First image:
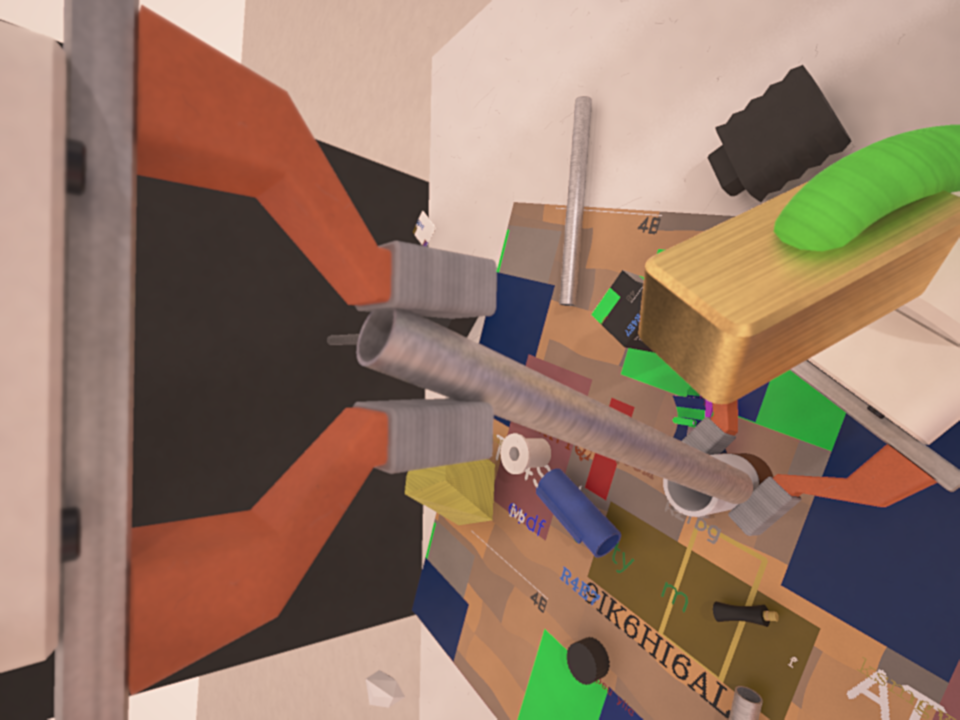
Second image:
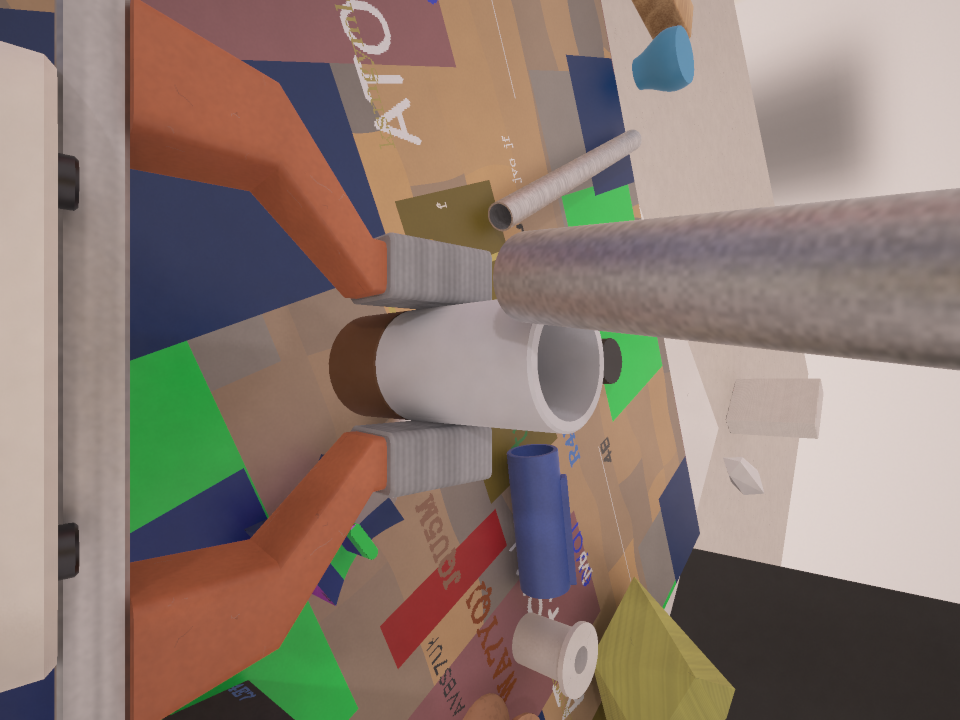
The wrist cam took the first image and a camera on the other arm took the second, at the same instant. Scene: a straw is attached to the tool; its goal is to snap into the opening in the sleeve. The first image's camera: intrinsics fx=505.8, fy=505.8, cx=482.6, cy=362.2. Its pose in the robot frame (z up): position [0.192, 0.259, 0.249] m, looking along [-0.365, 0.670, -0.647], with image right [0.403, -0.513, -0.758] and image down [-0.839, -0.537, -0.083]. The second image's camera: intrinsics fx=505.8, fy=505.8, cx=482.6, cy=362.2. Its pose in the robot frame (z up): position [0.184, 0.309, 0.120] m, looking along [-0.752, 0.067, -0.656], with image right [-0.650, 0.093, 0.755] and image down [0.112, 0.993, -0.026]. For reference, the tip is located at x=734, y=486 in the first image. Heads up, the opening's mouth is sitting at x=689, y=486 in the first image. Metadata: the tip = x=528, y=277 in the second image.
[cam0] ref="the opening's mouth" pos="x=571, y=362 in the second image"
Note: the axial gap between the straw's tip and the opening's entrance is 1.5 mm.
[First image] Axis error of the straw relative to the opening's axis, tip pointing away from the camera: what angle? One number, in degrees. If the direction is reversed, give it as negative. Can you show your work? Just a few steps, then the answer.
Tip at x=734, y=486
50 mm back along its center line: x=651, y=450
If it were straight, that would be at x=645, y=499
The difference has a component of 13.3 px towards the camera
At about 3.51 px/mm, that's 13.3 / 3.51 = 3.8 mm
Its tail end leans asin(3.8 / 50) = 4° that way, so its tip points away from the camera
Answer: +4
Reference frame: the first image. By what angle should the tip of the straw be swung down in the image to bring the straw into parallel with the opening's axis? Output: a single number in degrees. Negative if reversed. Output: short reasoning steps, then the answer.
Tip at x=734, y=486
50 mm back along its center line: x=651, y=450
If it were straight, that would be at x=645, y=499
The difference has a component of 47.7 px up in the image
At about 4.15 px/mm, that's 47.7 / 4.15 = 11.5 mm
Its tail end leans asin(11.5 / 50) = 13° that way, so its tip points down in the image
Answer: -13
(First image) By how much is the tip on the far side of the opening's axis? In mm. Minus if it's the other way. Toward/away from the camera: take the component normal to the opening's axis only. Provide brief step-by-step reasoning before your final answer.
The first image: tip at x=734, y=486, opening at x=689, y=486
The second image: tip at x=528, y=277, opening at x=571, y=362
Let g be the gap along the axis, d the offset away from the first image's camera, and s the offset downward in the first image
s ≈ 2.0 mm
In the first image it looks -13.0 mm out along the axis: 0.48 g + 0.88 d - 0.01 s = -13.0
In the second image it looks -4.9 mm out along the axis: 0.86 g + 0.43 d + 0.29 s = -4.9
Solving: g = 1.4 mm, d = -15.5 mm
Answer: -15.5
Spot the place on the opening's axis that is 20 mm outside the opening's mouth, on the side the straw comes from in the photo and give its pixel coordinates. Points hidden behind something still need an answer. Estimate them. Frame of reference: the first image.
x=657, y=490
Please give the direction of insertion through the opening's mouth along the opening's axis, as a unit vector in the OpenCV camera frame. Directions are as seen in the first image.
[0.76, 0.09, 0.64]
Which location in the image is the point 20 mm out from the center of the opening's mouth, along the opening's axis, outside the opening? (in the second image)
x=725, y=359
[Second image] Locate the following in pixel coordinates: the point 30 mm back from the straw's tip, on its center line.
x=807, y=279
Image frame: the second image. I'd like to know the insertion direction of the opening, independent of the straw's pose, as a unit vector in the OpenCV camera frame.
[-0.75, 0.02, 0.66]
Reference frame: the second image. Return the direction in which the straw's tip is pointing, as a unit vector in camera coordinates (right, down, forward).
[-0.61, -0.14, 0.78]
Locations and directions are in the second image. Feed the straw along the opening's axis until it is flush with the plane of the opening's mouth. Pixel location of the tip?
x=518, y=279
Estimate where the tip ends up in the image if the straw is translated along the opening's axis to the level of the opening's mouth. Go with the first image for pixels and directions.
x=736, y=486
